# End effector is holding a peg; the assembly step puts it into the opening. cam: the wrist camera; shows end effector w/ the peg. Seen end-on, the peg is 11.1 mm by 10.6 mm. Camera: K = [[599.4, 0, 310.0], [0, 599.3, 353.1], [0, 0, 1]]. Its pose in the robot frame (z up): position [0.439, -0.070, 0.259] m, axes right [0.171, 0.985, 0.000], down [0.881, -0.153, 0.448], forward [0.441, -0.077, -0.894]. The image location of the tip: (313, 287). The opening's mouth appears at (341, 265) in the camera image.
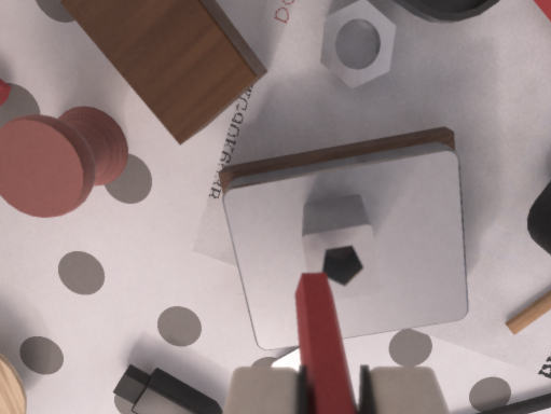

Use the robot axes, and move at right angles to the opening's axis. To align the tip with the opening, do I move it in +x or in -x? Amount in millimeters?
-x, 0.9 mm

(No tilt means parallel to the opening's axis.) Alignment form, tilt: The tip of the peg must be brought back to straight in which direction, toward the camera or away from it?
The tip must be brought back 3° away from the camera.

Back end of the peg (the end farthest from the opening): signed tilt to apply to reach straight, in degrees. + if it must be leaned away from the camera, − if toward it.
-3°

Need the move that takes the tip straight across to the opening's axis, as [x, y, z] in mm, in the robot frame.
[-0.9, 9.0, 0.0]

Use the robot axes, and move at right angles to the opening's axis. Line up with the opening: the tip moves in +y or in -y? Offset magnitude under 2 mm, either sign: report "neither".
+y

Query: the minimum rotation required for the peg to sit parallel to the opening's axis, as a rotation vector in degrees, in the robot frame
[3, -3, 0]

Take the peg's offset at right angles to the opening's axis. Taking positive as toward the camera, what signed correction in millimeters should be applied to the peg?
+1.7 mm

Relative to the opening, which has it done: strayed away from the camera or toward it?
away

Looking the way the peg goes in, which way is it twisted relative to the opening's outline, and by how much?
Clockwise, 10°

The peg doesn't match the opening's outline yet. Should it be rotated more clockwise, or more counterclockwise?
It should be rotated more counterclockwise.
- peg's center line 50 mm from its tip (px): (327, 377)
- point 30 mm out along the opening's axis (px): (346, 300)
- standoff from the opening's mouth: 13.4 mm
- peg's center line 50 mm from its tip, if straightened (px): (314, 368)
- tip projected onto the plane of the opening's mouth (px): (313, 272)
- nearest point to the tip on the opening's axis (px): (343, 279)
